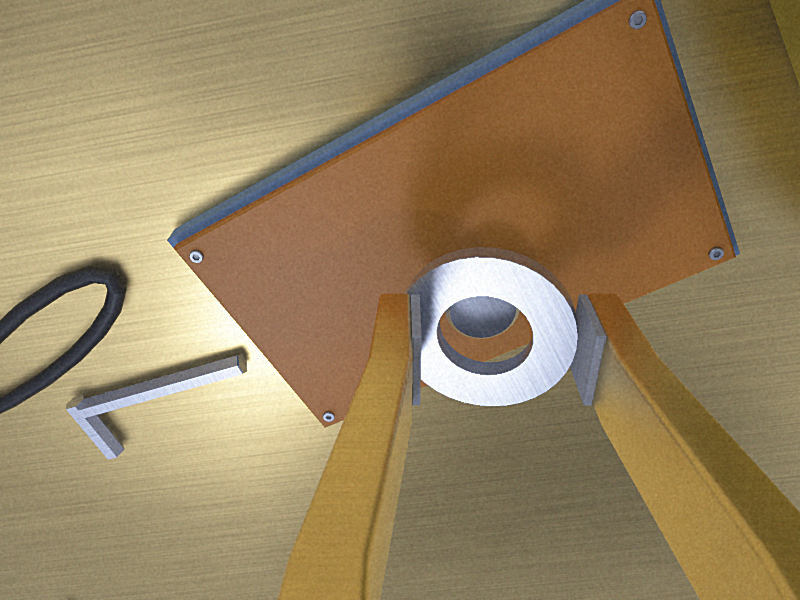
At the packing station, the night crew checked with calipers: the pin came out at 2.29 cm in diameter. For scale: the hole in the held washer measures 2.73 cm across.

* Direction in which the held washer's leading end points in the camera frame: [0.20, -0.53, 0.83]
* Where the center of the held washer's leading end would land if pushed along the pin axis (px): (483, 306)
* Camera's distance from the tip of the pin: 19.9 cm
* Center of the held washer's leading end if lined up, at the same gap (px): (486, 329)
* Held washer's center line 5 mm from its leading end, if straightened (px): (488, 334)
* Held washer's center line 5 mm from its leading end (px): (484, 334)
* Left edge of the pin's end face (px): (450, 316)
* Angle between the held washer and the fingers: 11°
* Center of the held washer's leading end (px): (486, 324)

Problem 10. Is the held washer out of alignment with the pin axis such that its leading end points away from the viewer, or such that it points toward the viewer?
Away

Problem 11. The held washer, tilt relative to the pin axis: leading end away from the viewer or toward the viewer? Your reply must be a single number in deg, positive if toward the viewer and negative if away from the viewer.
-3

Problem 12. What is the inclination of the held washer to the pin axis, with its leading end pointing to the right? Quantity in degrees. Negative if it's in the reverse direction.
10

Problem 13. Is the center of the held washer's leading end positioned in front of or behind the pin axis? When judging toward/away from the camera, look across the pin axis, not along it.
In front

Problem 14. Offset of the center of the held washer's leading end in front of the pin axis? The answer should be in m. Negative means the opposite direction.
0.0017
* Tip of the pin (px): (482, 311)
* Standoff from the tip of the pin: 0.0095 m
